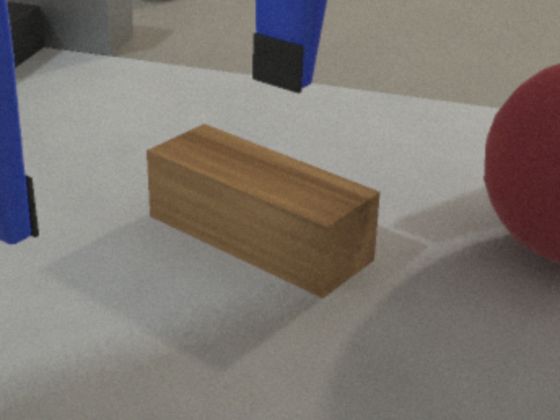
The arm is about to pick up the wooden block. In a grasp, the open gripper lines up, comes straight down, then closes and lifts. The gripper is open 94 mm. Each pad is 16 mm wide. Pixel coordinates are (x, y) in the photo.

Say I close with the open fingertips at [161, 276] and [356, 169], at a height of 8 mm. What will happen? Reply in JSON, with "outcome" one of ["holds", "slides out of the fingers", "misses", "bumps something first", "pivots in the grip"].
{"outcome": "holds"}
